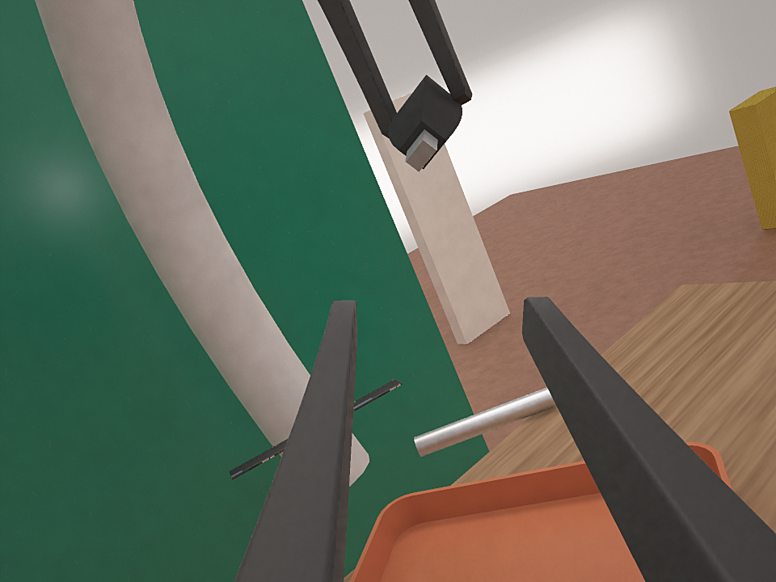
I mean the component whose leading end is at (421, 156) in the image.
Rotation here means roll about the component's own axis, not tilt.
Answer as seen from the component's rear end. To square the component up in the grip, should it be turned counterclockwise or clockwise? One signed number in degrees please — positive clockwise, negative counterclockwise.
-22
